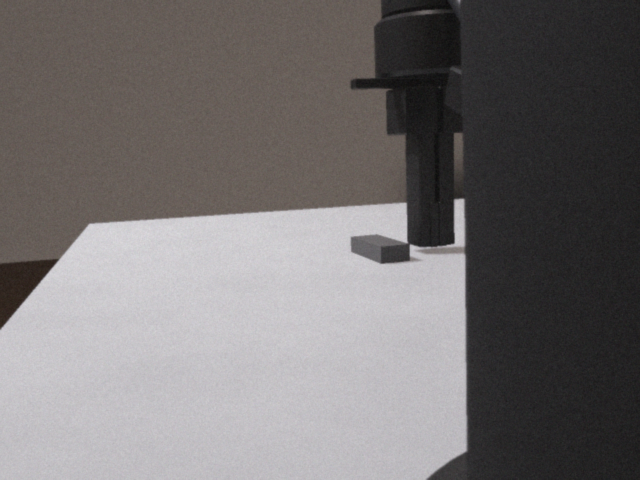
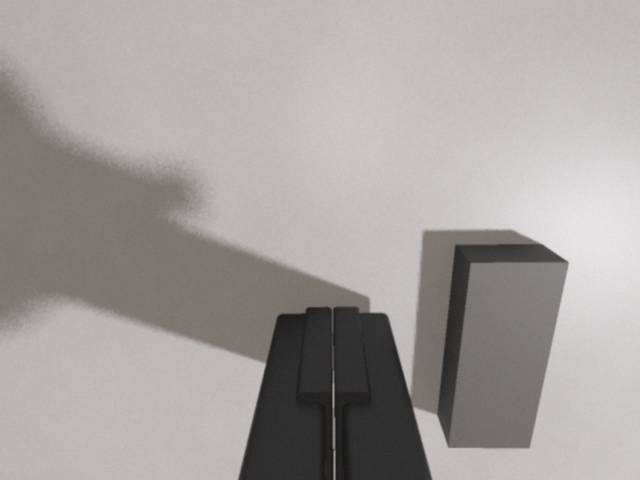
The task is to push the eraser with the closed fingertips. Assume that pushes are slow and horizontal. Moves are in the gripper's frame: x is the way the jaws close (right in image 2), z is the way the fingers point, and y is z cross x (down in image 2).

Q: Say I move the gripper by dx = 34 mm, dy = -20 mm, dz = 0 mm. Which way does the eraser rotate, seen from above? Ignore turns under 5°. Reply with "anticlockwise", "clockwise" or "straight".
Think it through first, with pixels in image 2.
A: The push goes from (332, 348) to (481, 270).
In image 2, it goes mostly right.
The center of mass is at (493, 349).
The push's line passes above the center of mass.
Pushing right, above the center of mass, turns it clockwise.
Answer: clockwise
